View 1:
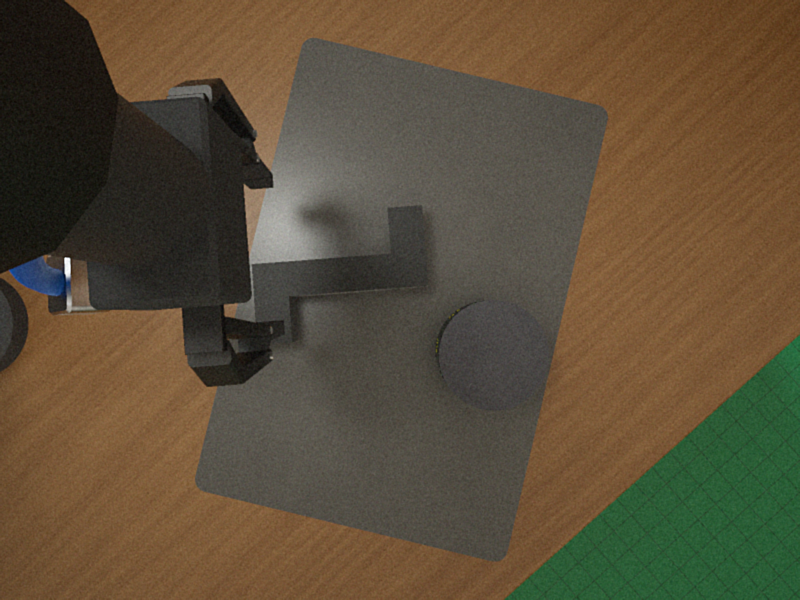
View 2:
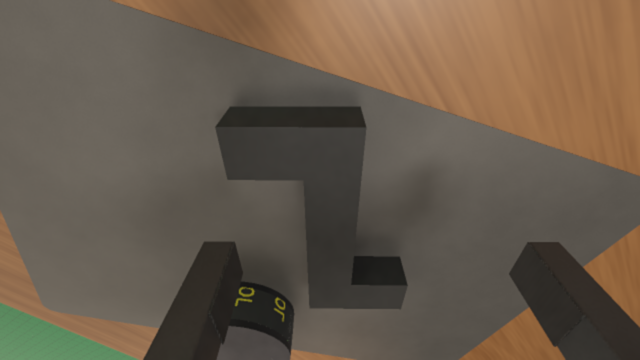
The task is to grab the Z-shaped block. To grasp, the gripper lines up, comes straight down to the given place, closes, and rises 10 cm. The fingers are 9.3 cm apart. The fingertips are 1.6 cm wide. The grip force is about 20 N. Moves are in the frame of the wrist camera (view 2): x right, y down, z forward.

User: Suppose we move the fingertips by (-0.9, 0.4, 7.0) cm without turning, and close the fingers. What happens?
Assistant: It's held firmly, and lifts cleanly.

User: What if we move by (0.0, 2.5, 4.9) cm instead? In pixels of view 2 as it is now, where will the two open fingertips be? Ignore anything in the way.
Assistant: (266, 281) and (450, 282)

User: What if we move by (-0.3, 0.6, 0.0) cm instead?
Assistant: (231, 274) and (509, 275)
